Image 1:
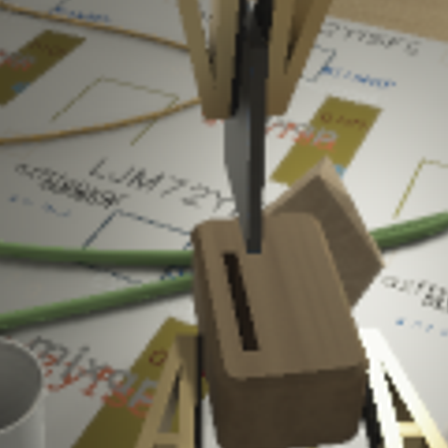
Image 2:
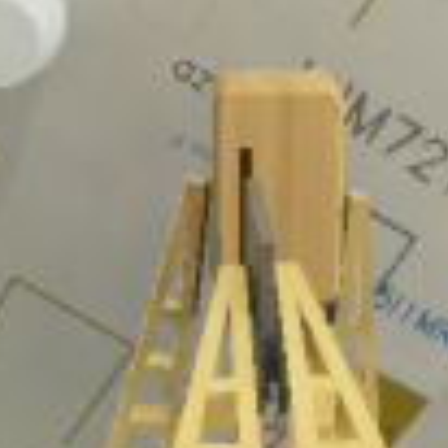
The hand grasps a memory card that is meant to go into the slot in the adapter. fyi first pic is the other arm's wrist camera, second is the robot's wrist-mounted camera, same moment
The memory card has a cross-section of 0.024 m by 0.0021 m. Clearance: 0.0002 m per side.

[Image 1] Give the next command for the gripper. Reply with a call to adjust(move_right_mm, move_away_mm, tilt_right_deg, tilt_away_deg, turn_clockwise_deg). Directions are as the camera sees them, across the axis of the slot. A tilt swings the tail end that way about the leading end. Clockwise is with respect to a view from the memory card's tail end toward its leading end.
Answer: adjust(0.0, 0.0, 0, 0, 0)
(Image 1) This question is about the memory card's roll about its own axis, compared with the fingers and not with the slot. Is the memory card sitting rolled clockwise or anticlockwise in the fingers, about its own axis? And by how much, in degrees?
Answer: 0.0 degrees
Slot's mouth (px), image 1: [239, 298]
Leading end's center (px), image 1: [241, 205]
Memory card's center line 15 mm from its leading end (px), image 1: [243, 118]
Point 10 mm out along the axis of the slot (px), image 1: [240, 250]
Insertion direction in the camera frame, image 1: [0.00, 0.85, 0.53]
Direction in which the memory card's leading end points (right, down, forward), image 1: [0.00, 0.85, 0.53]
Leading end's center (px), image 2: [252, 247]
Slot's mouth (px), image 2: [245, 212]
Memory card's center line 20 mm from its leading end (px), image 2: [260, 292]
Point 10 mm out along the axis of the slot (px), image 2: [248, 230]
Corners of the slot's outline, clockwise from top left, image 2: [238, 147], [252, 147], [252, 275], [238, 275]
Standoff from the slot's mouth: 19 mm
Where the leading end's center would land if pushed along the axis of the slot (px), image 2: [245, 212]
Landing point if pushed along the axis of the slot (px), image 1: [239, 298]
